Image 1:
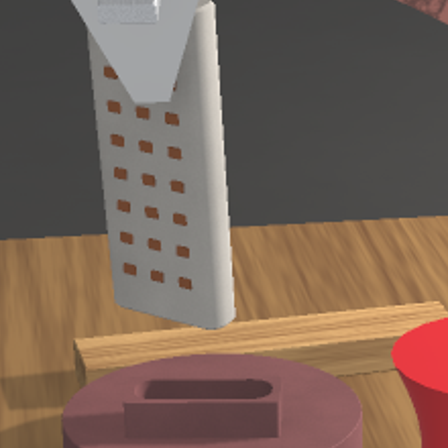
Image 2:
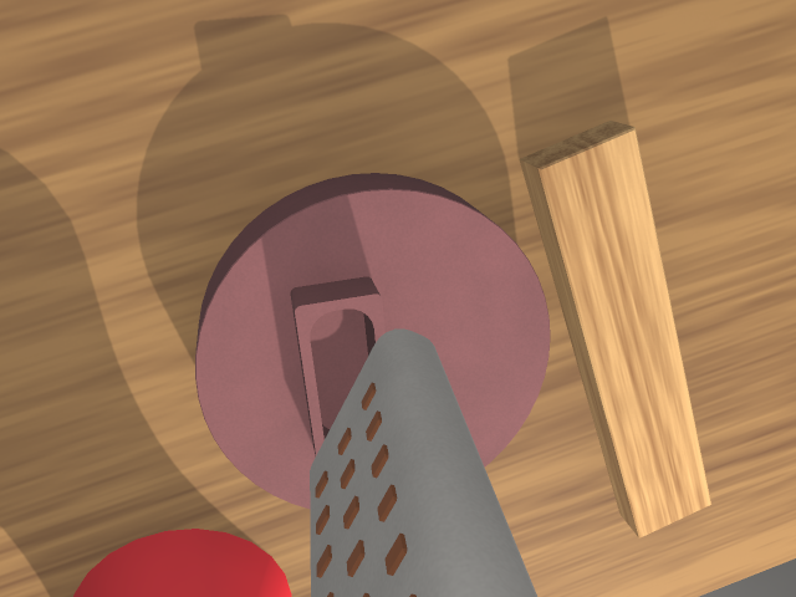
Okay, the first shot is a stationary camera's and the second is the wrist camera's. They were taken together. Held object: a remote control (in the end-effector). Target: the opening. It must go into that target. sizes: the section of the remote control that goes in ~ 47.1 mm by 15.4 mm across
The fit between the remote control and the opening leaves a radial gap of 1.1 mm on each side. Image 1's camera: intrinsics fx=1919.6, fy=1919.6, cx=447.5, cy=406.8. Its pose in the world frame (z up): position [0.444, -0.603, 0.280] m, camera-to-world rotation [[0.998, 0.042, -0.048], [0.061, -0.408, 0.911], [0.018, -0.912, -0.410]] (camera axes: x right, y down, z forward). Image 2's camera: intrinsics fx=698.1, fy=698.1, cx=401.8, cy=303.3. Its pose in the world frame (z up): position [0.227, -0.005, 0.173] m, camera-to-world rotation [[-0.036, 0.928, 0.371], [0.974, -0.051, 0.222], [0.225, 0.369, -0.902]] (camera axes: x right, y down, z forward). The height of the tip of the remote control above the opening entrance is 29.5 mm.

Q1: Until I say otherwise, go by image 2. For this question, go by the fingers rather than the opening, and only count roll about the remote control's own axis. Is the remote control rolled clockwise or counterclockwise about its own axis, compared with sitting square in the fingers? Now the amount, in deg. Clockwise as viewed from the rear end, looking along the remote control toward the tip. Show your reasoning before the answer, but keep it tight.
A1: Across its tip, its midline runs from (346, 404) to (395, 423)
Square in the fingers, that would run from (344, 417) to (398, 410)
So it's rolled about 31° clockwise
Answer: clockwise, 31°

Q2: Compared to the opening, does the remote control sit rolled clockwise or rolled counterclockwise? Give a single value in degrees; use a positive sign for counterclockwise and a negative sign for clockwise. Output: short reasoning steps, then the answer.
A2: Across its tip, its midline runs from (346, 404) to (395, 423)
Matched to the opening, that would run from (344, 417) to (398, 410)
So it's rolled about 32° clockwise
Answer: -32

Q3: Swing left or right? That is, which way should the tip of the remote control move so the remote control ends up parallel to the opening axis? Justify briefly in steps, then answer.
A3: Tip at (371, 414)
50 mm back along its center line: (396, 559)
If it were straight, that would be at (424, 560)
The difference has a component of 26.1 px left
At about 5.79 px/mm, that's 26.1 / 5.79 = 4.5 mm
Its rear end leans asin(4.5 / 50) = 5° that way, so its tip points right
Answer: left

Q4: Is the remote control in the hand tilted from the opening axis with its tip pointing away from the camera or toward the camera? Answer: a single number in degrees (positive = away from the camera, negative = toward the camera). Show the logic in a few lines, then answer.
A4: If it were straight, the remote control would be seen about 33° from end-on
It's seen about 30° from end-on
Its rear end leans 33 - 30 = 3° toward the camera, so its tip points away from the camera
Answer: 3

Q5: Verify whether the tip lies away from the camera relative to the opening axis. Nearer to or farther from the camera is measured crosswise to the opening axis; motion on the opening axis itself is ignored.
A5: no
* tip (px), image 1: (174, 310)
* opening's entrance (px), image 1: (203, 389)
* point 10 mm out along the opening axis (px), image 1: (202, 363)
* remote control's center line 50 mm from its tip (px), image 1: (163, 180)
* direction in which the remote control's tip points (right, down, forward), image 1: [0.00, 0.87, 0.50]
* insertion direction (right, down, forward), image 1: [-0.02, 0.91, 0.41]
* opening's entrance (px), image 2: (349, 389)
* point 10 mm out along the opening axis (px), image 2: (354, 407)
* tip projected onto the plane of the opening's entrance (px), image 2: (351, 359)
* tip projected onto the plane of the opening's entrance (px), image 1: (178, 387)

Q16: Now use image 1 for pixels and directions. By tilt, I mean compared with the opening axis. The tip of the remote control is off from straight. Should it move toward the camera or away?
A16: toward
